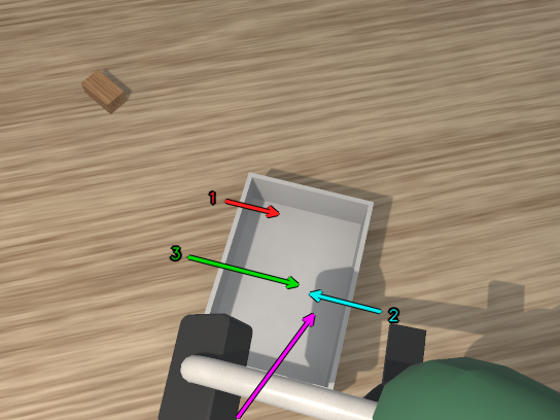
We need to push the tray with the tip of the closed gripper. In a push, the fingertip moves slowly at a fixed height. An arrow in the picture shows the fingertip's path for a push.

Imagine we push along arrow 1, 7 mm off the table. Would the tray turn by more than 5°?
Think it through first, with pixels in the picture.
The push goes from [226, 201] to [276, 213].
In the picture, it goes mostly right.
The center of mass is at [286, 286].
The push's line passes above the center of mass.
Pushing right, above the center of mass, turns it clockwise.
Answer: Yes
